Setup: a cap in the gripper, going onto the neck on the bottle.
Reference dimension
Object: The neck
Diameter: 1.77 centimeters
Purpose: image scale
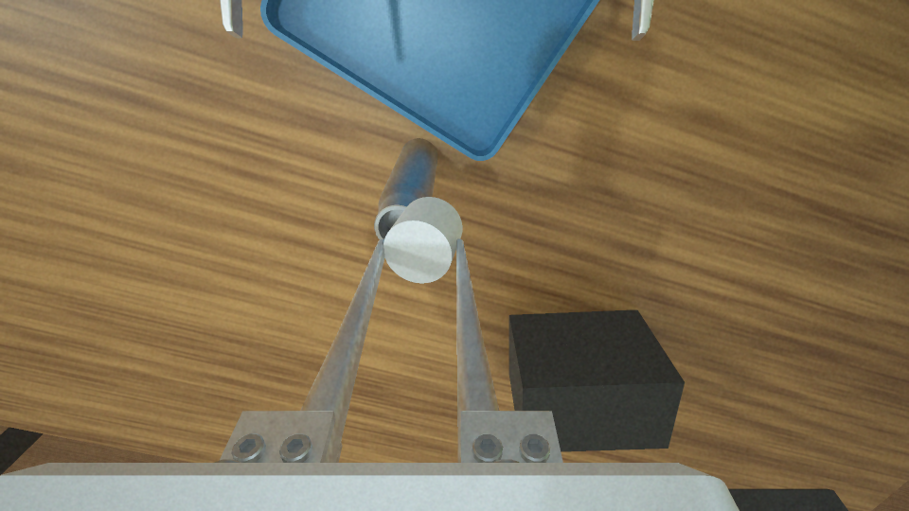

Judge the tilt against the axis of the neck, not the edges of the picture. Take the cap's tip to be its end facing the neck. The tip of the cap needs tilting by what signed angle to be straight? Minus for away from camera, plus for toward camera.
-3°
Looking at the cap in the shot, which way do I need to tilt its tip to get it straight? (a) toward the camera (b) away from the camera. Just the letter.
b
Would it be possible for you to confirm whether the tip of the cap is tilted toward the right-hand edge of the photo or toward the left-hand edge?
It is tilted toward the right-hand edge.
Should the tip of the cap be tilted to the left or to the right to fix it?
The tip should be tilted to the left.
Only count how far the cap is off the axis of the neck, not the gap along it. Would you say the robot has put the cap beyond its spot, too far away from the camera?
No
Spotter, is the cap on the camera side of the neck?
Yes
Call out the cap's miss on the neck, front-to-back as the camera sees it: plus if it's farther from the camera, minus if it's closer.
-6 mm
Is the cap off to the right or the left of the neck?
It's off to the right.
